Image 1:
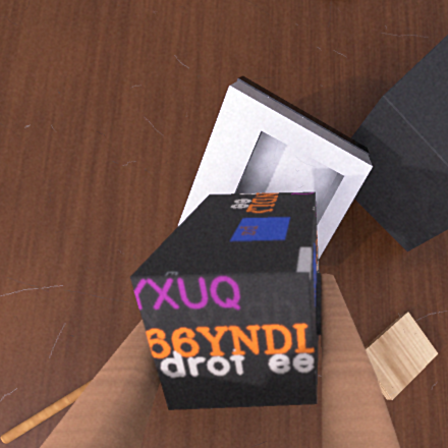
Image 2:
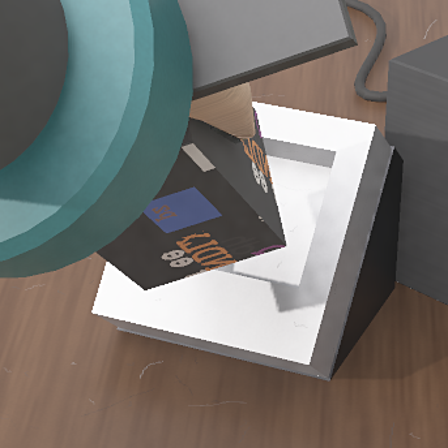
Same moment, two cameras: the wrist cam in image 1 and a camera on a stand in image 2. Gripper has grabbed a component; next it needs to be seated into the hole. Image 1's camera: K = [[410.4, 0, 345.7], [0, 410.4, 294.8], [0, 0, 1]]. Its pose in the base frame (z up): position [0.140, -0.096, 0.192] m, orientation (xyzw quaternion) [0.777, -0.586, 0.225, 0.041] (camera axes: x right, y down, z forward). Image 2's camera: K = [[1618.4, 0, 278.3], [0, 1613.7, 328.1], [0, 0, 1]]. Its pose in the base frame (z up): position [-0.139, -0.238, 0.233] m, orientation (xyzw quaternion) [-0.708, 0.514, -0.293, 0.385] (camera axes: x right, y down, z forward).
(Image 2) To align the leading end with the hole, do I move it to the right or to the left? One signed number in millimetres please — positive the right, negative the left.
3
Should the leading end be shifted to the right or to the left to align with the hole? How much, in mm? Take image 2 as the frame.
3 mm right
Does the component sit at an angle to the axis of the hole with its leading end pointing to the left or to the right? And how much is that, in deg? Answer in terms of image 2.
1° right
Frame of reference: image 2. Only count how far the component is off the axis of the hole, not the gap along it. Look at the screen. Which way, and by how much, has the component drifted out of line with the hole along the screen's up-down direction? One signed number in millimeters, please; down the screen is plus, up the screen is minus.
+8 mm
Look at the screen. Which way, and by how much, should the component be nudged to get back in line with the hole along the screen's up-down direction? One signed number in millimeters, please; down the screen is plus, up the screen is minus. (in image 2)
-8 mm
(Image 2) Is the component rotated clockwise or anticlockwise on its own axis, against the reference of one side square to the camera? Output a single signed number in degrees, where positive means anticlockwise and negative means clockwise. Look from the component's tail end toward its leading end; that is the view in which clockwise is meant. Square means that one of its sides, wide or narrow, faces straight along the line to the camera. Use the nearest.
-30
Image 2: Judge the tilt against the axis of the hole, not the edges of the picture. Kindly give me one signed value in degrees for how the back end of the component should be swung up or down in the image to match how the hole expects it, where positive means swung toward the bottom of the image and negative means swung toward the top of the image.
+4°
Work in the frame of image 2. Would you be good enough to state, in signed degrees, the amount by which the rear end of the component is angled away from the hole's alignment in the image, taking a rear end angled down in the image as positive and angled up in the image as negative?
-4°
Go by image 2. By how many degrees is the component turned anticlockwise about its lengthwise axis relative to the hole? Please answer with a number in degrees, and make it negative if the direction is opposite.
30
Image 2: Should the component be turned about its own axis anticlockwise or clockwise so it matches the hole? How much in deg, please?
30° clockwise
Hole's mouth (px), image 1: (284, 193)
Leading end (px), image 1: (267, 242)
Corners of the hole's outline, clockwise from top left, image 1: (261, 130), (344, 175), (305, 247), (226, 211)
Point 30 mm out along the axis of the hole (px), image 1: (278, 219)
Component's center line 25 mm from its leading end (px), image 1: (258, 270)
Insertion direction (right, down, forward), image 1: [-0.05, -0.54, 0.84]
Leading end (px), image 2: (201, 200)
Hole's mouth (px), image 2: (250, 205)
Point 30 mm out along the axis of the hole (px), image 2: (216, 173)
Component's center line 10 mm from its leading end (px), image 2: (187, 187)
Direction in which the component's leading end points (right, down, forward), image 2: [0.29, 0.27, 0.92]
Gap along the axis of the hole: 34 mm
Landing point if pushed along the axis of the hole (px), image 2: (241, 235)
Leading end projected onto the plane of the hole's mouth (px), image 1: (276, 209)
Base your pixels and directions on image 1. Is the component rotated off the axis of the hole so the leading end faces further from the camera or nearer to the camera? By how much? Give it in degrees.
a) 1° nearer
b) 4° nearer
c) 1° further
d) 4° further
d
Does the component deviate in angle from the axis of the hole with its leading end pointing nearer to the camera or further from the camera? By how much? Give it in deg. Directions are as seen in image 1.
4° further
